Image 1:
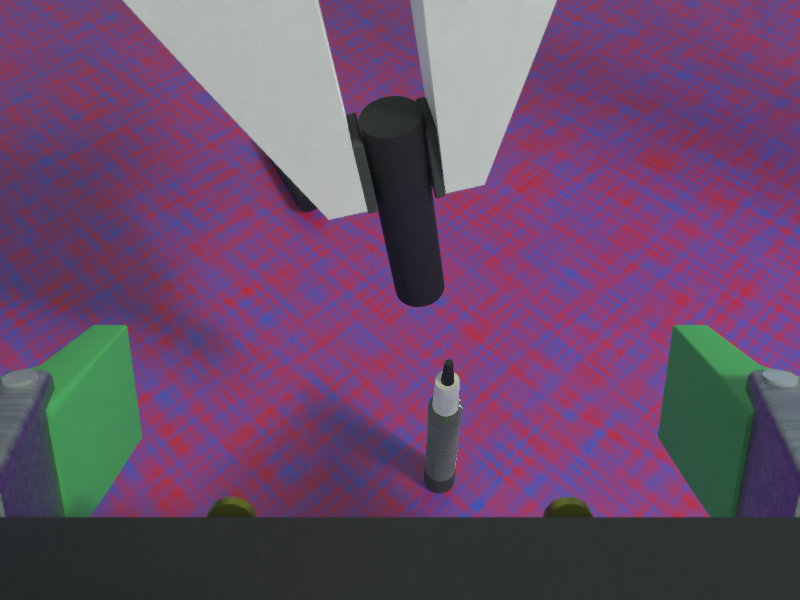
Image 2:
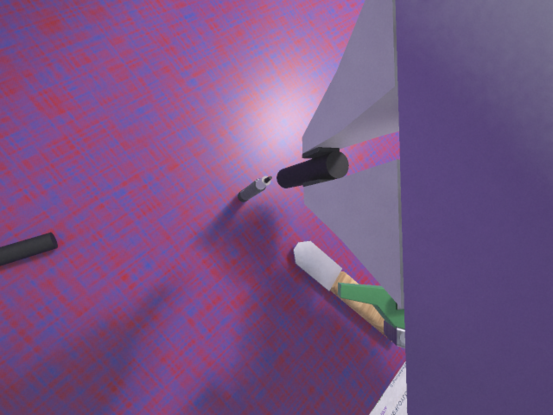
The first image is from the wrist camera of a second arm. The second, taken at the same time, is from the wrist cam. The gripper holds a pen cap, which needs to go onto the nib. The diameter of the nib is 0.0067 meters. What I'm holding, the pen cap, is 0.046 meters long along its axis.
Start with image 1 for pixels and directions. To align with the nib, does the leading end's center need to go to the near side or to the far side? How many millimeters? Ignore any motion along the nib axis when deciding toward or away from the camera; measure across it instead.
0.6 mm to the near side
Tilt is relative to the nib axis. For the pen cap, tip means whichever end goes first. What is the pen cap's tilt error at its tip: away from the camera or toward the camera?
The tip is off by 3.1° away from the camera.
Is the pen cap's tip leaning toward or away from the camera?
It's leaning away from the camera.
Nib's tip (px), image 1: (448, 362)
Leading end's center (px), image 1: (420, 288)
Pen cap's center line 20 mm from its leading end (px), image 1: (408, 224)
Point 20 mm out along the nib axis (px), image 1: (453, 310)
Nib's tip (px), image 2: (270, 177)
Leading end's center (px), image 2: (285, 178)
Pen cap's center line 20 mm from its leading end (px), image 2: (304, 173)
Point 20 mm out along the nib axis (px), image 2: (283, 168)
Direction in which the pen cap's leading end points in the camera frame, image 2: [-0.41, 0.02, 0.91]
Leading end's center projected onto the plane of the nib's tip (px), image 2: (267, 188)
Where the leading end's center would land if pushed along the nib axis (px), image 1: (418, 358)
